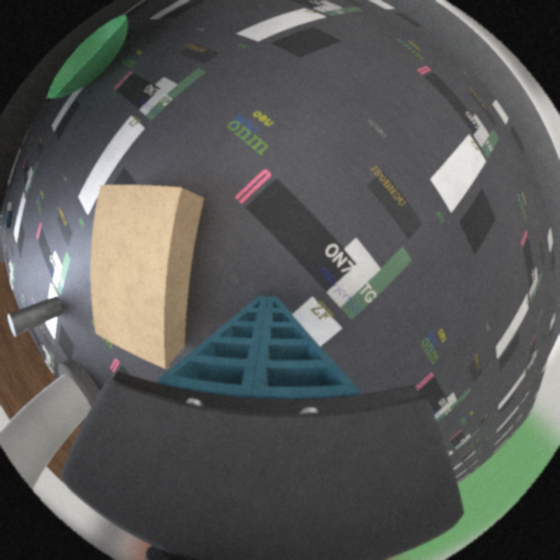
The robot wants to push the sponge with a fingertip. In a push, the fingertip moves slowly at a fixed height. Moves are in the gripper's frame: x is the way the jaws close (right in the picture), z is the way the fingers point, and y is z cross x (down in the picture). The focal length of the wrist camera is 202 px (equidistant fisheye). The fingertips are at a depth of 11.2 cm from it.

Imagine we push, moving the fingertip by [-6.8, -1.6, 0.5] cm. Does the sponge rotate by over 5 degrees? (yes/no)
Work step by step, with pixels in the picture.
The push goes from [268, 304] to [160, 276].
In the picture, it goes mostly left.
The center of mass is at [136, 271]. Projected to the push's height, it's at [140, 270].
The push's line passes through the center of mass.
Pushing left, through the center of mass, slides it with almost no turn.
Answer: no
